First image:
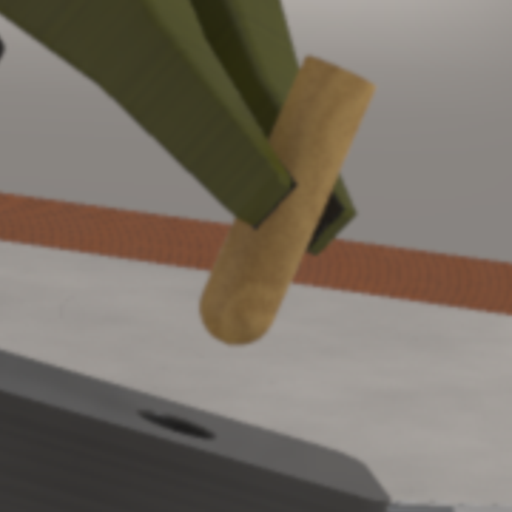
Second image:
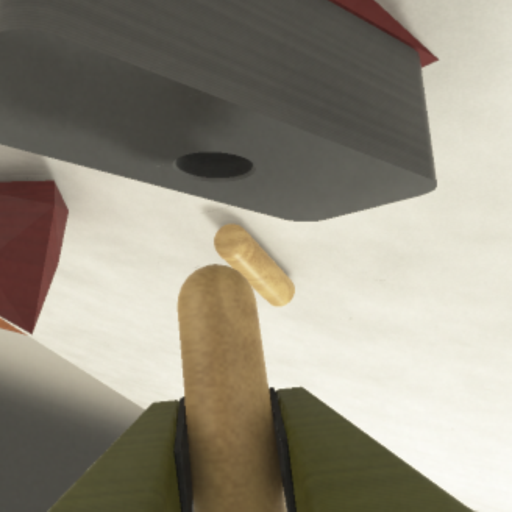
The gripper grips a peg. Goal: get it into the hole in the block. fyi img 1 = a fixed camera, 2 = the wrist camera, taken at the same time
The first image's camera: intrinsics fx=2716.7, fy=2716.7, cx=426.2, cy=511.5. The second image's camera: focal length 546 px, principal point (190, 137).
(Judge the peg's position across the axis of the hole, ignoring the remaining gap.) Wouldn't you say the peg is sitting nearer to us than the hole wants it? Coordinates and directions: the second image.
No
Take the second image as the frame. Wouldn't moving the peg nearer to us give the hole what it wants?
Yes
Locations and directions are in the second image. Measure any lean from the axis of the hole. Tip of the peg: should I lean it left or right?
Right.
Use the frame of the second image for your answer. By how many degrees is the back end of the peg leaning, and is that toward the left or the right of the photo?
8.7°, toward the right.
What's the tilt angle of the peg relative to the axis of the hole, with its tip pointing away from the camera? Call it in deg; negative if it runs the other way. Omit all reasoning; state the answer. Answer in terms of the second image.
+1.1
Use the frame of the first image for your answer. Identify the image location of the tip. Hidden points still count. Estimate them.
(222, 342)
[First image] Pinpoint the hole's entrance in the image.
(176, 424)
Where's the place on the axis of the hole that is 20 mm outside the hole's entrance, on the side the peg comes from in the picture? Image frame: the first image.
(206, 335)
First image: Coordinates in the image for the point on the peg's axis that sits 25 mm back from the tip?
(270, 232)
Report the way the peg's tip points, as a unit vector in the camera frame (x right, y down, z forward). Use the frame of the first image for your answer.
[-0.40, 0.91, 0.05]
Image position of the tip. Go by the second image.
(212, 265)
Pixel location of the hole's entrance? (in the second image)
(213, 167)
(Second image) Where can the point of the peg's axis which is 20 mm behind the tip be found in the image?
(224, 369)
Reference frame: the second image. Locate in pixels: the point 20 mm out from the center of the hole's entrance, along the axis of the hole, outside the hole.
(210, 260)
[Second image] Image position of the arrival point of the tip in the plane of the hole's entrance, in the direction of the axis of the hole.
(215, 175)
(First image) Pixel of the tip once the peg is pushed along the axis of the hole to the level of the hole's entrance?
(192, 432)
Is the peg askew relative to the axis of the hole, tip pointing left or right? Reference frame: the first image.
Left
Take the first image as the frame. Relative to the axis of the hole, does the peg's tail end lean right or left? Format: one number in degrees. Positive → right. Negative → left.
+5.2
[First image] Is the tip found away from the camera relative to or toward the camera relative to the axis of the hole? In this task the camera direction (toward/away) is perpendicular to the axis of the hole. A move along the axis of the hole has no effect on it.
Toward
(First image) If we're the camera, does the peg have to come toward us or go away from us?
away from us
